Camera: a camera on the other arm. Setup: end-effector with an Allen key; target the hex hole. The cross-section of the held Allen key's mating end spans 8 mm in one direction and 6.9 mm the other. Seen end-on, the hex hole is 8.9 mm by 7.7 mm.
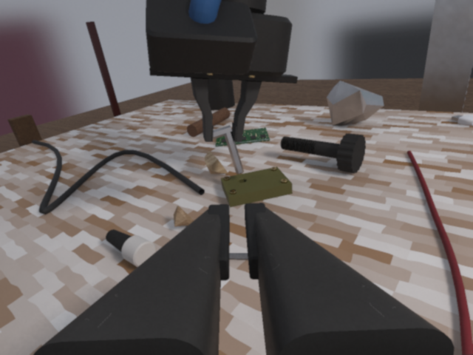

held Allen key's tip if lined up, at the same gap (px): (241, 173)

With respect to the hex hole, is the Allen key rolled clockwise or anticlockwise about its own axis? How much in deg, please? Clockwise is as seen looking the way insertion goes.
Hard to tell from this view: somewhere between 40° clockwise and 17° anticlockwise. I'd look again from closer, or from another side.
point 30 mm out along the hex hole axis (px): (238, 151)
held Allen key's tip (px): (240, 173)

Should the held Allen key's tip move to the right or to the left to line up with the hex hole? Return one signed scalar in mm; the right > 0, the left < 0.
1.0
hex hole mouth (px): (242, 180)
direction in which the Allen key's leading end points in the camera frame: [0.30, 0.94, 0.16]

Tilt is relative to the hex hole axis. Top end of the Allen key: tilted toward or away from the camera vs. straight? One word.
away

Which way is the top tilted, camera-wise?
Away from the camera.
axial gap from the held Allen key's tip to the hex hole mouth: 7.8 mm

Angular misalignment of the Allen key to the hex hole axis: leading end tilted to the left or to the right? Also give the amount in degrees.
10° right

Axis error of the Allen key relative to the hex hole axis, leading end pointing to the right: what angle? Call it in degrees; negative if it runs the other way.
10
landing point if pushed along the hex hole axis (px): (241, 180)
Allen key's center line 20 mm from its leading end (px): (234, 153)
